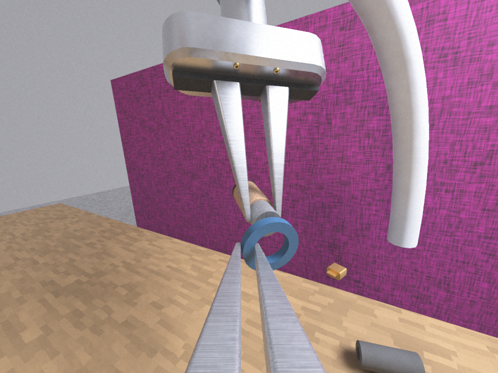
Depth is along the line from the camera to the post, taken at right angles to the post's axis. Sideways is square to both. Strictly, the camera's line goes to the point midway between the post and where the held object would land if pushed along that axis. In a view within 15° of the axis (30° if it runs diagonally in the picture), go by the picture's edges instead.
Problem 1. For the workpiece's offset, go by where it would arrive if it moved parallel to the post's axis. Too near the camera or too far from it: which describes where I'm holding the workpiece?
Too far from it.
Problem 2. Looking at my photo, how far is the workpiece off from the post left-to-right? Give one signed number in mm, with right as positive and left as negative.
-7.4 mm
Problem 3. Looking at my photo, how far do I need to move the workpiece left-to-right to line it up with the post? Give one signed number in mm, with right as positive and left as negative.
+7.4 mm
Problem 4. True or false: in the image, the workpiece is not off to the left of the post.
False
